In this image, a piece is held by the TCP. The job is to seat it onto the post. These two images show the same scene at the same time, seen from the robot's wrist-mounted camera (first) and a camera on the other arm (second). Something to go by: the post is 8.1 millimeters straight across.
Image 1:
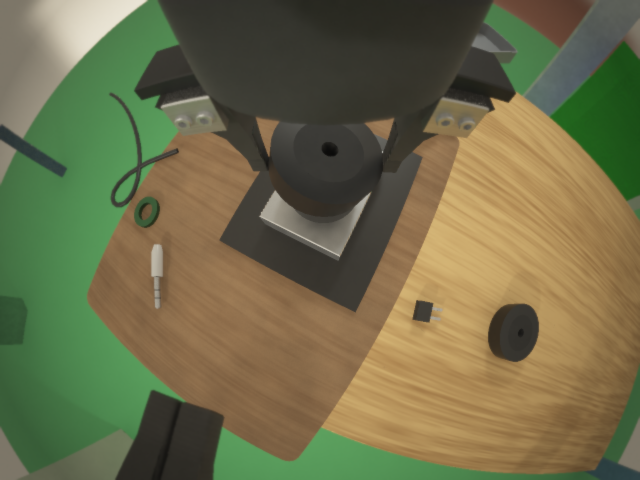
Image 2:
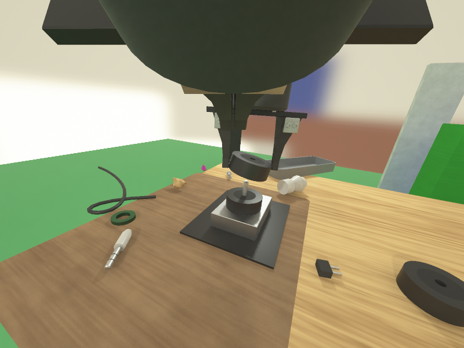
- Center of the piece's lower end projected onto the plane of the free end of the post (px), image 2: (246, 184)
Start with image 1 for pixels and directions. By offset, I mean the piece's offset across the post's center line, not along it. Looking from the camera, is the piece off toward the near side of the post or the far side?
Near side
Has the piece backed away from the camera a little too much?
No
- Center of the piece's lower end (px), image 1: (320, 168)
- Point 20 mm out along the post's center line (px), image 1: (323, 144)
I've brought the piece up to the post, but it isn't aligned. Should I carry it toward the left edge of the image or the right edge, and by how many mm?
The right edge, 2.0 mm
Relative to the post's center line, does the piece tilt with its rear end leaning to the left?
No
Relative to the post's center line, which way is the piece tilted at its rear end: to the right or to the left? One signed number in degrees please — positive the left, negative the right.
-14
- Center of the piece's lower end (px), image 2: (247, 172)
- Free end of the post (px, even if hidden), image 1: (323, 161)
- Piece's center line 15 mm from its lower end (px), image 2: (251, 162)
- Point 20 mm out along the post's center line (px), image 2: (247, 168)
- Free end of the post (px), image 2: (246, 180)
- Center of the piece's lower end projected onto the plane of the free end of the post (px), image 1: (320, 182)
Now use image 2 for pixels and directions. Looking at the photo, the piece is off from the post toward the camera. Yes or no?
Yes
